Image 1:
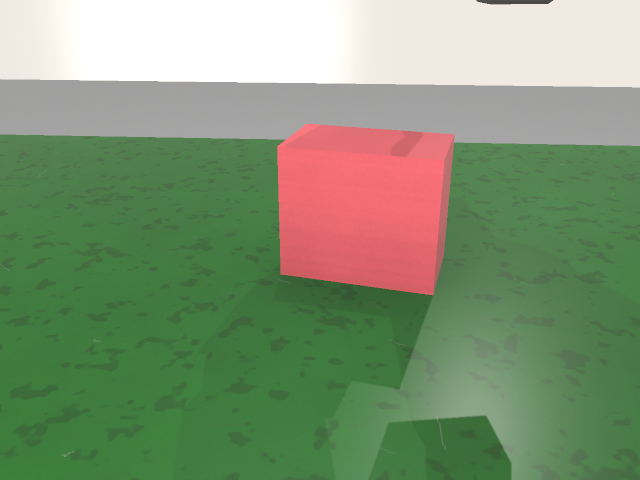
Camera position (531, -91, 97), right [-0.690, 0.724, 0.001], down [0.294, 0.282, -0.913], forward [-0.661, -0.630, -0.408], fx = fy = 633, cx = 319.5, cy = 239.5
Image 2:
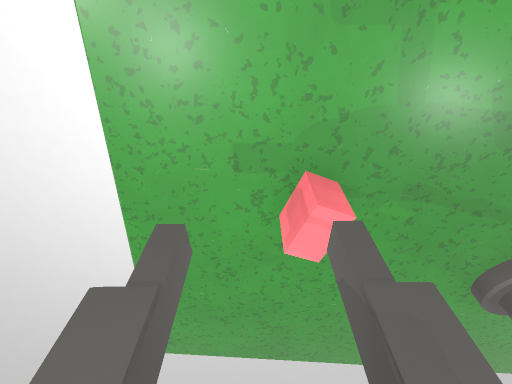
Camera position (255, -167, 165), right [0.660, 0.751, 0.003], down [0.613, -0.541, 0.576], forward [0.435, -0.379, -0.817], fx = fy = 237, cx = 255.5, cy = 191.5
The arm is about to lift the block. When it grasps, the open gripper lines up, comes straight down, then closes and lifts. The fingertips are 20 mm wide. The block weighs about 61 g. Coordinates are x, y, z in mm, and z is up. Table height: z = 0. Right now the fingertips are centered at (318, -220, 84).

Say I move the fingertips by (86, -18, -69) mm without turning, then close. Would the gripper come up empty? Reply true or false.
true
